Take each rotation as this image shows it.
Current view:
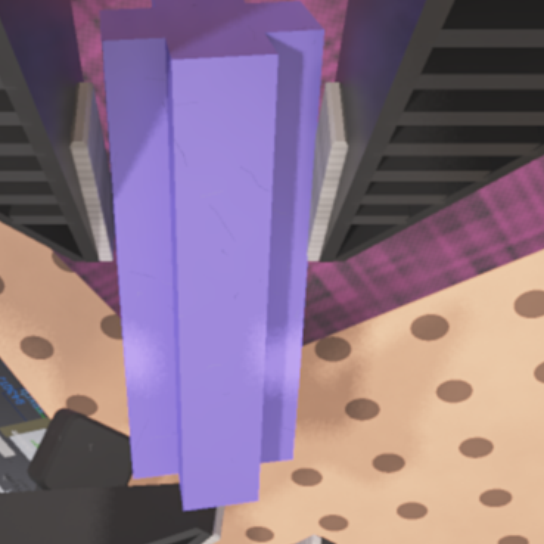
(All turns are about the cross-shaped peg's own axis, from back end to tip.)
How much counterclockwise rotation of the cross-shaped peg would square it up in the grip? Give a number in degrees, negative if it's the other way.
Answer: -8
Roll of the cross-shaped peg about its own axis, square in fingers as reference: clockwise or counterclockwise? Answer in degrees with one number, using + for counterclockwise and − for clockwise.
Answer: +8
